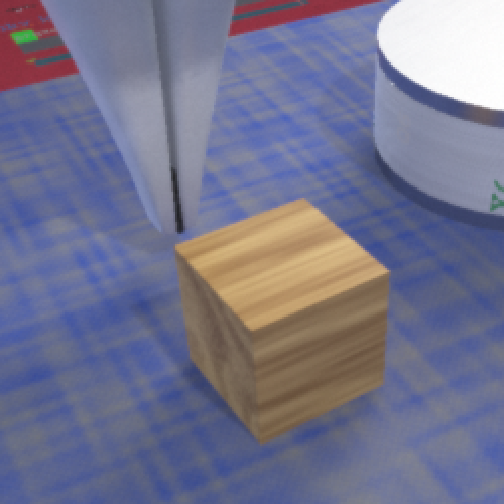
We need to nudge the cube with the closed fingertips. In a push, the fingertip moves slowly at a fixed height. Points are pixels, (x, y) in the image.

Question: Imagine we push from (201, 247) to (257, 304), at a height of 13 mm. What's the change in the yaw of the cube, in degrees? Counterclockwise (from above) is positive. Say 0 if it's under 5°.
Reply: 0
